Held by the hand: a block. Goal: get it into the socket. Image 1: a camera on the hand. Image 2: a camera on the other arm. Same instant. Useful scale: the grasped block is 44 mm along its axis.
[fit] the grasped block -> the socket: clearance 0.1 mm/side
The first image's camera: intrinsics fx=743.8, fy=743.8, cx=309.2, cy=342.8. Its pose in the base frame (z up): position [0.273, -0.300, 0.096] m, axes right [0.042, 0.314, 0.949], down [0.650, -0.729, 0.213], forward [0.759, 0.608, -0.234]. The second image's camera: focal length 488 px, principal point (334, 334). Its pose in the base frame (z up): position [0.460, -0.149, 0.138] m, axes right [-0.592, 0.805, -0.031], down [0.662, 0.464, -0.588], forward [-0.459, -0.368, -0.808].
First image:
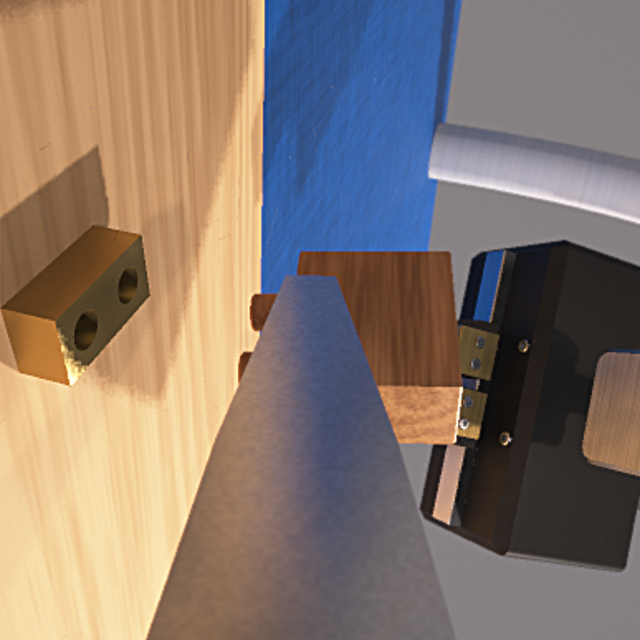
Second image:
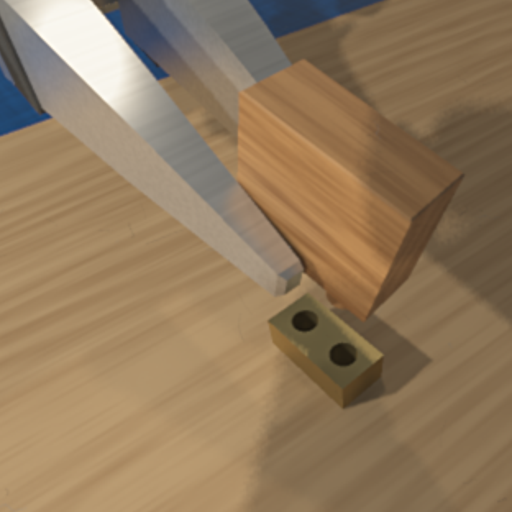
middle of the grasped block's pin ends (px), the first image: (247, 341)
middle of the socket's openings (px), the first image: (107, 306)
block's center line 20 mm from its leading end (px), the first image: (339, 341)
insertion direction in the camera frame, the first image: [-0.95, -0.21, 0.23]
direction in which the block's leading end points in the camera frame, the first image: [-0.99, -0.01, 0.10]
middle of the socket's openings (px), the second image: (323, 337)
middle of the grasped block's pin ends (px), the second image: (315, 274)
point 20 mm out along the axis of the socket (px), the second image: (320, 295)
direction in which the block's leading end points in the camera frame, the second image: [-0.18, 0.48, 0.86]
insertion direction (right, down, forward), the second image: [0.03, 0.59, 0.81]
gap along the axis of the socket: 32 mm
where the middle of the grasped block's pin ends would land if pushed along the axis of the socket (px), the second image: (322, 346)
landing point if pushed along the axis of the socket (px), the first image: (114, 310)
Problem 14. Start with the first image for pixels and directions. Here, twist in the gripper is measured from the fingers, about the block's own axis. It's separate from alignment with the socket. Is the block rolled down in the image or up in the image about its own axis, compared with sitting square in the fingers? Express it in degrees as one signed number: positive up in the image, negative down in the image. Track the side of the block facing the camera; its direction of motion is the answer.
-7
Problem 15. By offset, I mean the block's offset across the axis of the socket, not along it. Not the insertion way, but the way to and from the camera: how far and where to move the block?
3 mm closer to the camera
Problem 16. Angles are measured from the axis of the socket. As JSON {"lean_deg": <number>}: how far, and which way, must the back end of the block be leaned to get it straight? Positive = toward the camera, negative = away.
{"lean_deg": 7}
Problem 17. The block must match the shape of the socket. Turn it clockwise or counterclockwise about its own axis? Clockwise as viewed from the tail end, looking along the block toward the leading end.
clockwise
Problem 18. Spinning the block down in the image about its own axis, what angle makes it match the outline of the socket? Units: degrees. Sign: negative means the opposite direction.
-7
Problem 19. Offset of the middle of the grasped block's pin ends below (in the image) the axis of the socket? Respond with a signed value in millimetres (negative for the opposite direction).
0
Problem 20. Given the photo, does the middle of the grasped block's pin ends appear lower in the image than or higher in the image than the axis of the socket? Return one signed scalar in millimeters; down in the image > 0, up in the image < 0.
0
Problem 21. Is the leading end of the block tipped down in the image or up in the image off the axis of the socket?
down
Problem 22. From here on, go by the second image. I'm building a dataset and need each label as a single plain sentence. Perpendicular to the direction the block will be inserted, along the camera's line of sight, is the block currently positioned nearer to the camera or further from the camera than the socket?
It is positioned nearer to the camera.
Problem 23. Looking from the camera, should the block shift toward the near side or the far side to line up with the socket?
Far side
